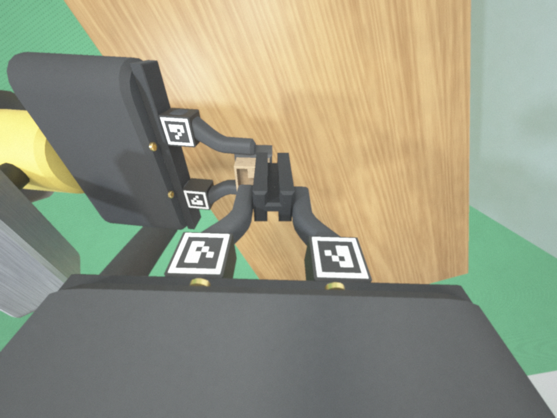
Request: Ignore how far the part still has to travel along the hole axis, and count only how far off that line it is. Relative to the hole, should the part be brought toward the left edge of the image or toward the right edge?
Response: It should be brought toward the left edge.
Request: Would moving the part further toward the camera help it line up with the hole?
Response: No
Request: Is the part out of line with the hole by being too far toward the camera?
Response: Yes
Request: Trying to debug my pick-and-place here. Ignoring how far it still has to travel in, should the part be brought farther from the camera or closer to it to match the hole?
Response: Farther
